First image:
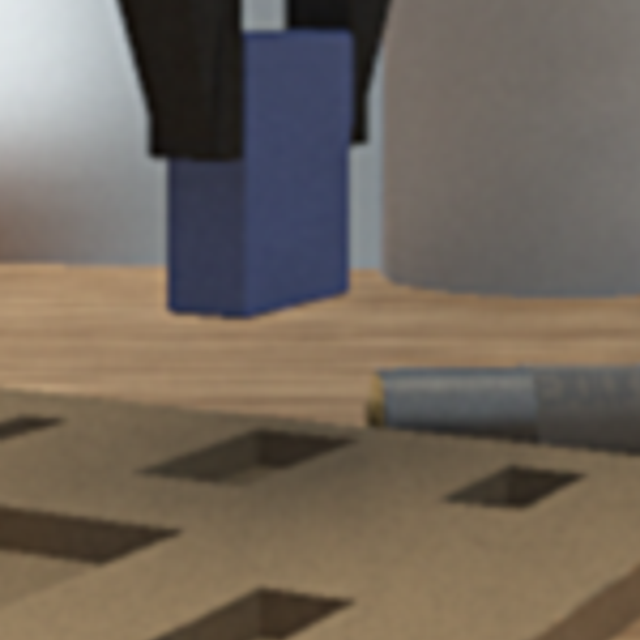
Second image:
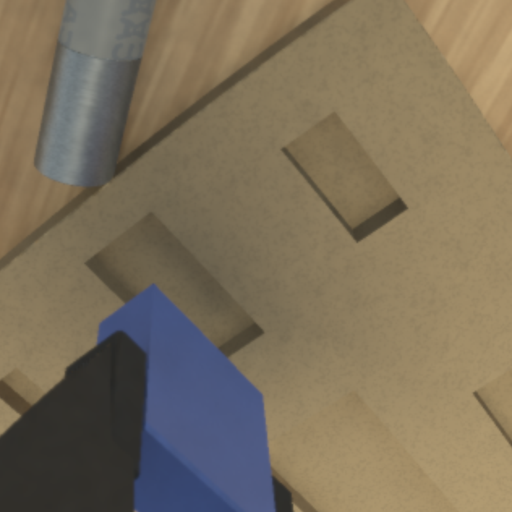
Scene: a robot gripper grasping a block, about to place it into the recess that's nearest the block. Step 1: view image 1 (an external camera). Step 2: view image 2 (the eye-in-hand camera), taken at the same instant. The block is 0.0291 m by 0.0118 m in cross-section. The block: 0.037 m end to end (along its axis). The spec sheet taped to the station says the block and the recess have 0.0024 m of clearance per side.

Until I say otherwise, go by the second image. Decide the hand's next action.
It's lined up and straight, so push it straight in.
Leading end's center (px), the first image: [260, 304]
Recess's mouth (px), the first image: [250, 455]
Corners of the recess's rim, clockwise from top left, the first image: [131, 473], [258, 428], [360, 439], [241, 487]
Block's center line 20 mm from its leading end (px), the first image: [261, 156]
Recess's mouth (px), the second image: [176, 298]
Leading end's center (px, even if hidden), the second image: [183, 357]
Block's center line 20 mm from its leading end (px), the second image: [183, 432]
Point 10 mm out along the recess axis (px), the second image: [176, 327]
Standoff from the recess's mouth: 21.1 mm
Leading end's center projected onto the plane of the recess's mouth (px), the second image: [183, 294]
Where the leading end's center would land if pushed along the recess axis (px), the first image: [260, 457]
